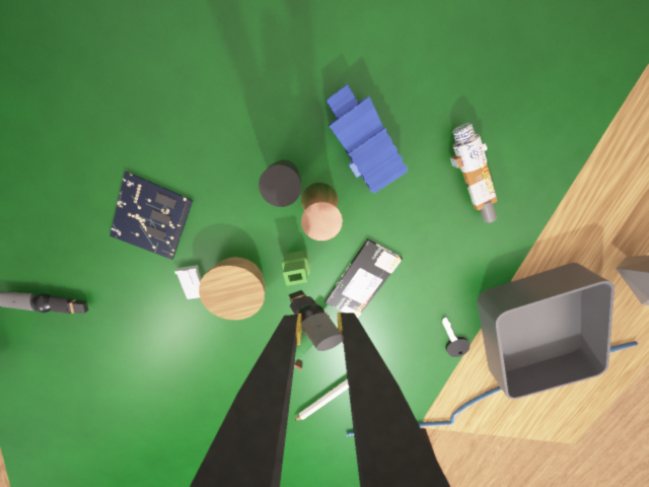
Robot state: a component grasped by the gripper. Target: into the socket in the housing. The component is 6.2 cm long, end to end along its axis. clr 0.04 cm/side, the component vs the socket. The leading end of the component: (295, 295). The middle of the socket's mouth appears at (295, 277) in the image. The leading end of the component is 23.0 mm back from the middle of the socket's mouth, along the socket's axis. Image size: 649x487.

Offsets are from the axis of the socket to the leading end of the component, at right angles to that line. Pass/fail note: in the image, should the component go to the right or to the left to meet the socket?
To the left

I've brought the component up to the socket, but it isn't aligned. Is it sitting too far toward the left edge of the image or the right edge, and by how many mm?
The right edge, 1.5 mm

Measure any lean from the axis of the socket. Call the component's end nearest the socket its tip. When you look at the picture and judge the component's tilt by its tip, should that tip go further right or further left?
The tip should go further right.

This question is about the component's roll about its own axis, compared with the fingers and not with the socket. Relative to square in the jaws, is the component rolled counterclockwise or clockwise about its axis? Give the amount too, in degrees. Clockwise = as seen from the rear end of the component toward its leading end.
11° counterclockwise

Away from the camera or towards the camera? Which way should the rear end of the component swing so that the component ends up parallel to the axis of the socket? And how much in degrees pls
14° away

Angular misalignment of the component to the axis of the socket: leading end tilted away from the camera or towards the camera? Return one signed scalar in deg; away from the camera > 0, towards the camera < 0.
14
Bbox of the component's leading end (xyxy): [288, 289, 302, 300]
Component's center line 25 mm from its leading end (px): (307, 310)
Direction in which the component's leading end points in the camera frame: [-0.36, -0.22, 0.91]
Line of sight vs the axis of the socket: 31°
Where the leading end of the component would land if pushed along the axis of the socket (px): (297, 277)
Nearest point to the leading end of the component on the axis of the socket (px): (293, 295)
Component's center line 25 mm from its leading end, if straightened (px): (293, 319)
